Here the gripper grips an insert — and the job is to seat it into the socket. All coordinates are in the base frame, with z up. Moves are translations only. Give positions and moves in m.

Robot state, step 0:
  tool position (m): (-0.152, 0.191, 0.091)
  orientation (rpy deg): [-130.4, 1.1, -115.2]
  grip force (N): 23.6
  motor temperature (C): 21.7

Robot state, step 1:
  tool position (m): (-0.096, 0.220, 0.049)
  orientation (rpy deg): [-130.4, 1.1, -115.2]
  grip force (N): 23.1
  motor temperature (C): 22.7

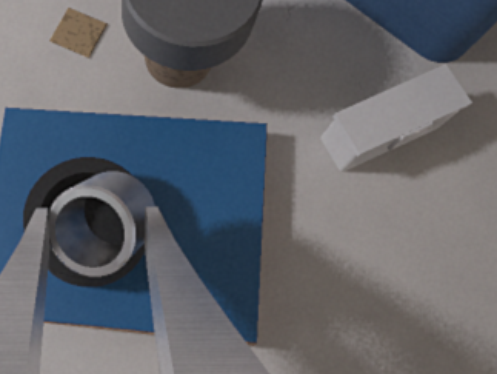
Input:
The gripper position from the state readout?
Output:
(-0.096, 0.220, 0.049)
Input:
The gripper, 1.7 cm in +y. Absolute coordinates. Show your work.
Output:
Now at (-0.096, 0.220, 0.049)
Move by (0.000, 0.017, 0.000)
x: -0.096 + 0.000 = -0.096
y: 0.220 + 0.017 = 0.237
z: 0.049 + 0.000 = 0.049
So: (-0.096, 0.237, 0.049)
